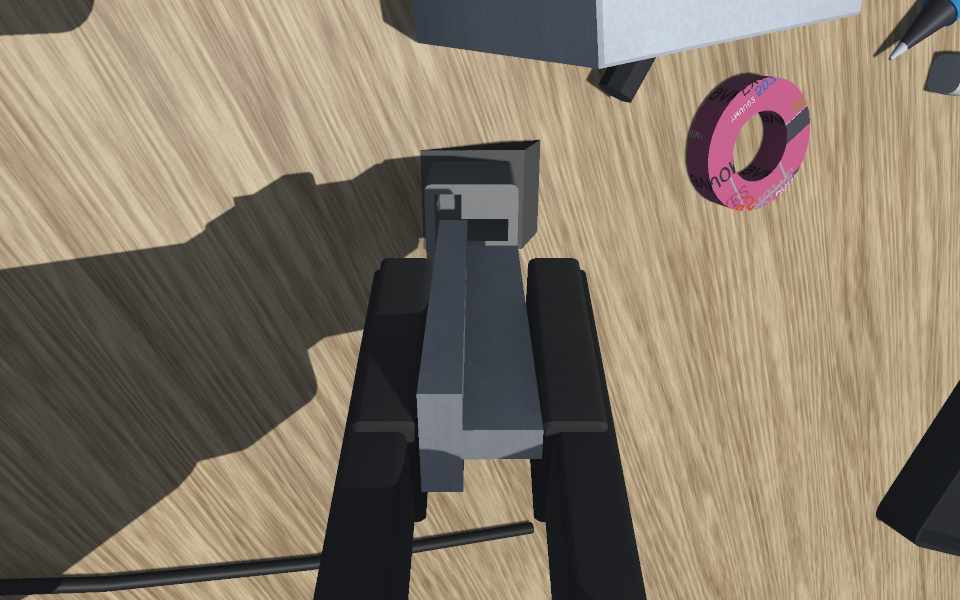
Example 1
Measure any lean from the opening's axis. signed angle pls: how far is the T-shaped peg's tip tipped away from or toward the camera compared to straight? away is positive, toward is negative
-4°
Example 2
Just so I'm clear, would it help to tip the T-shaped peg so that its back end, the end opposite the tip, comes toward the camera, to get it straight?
Yes
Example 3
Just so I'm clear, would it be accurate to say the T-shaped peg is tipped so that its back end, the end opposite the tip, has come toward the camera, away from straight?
No
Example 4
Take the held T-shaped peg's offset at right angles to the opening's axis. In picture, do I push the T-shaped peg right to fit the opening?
No
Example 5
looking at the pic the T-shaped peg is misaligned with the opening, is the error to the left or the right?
to the right
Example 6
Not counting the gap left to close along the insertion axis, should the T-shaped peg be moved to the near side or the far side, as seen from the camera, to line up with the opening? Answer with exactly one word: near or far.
near
